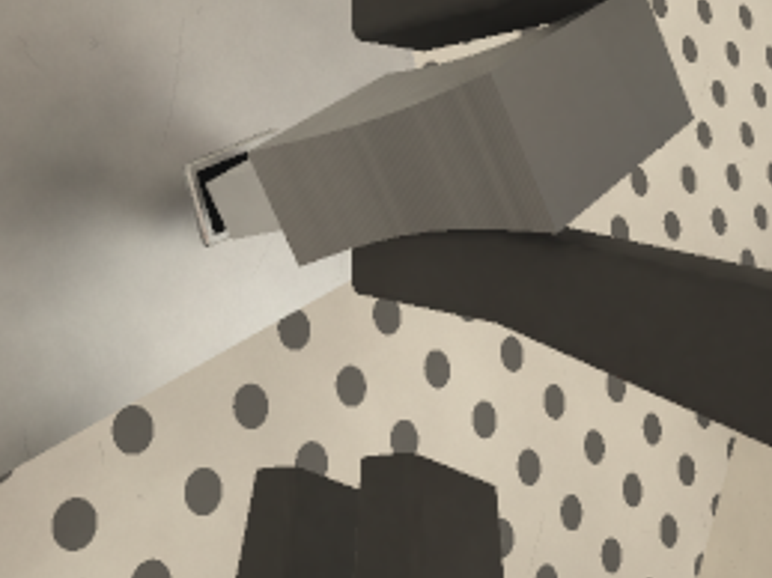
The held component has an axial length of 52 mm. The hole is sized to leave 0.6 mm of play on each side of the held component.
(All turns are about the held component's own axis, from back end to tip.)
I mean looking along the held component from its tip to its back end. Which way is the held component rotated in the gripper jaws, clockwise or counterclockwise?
Clockwise
